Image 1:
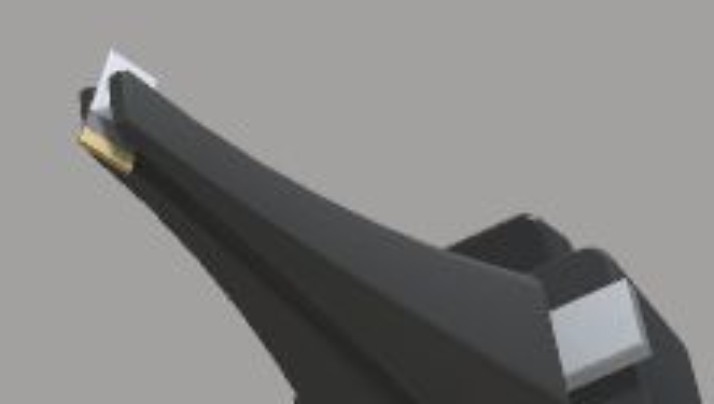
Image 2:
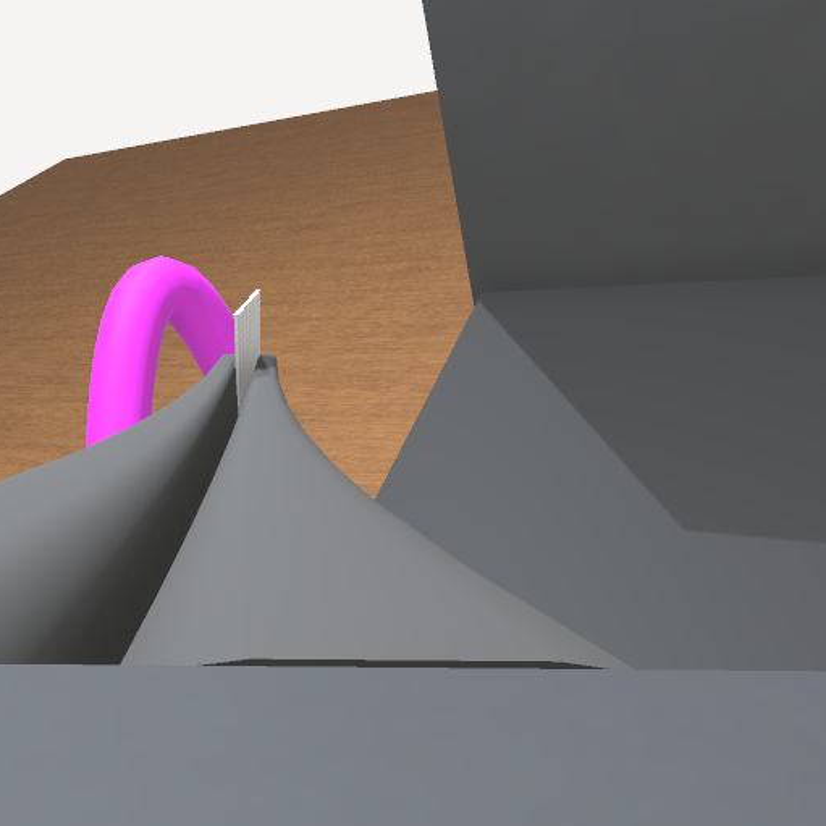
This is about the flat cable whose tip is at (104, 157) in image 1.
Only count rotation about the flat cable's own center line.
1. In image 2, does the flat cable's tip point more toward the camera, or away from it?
away

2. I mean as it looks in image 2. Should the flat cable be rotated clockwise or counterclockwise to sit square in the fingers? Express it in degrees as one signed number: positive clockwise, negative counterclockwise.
-22

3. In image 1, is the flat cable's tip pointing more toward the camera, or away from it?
toward

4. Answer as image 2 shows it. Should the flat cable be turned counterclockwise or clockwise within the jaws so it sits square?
counterclockwise
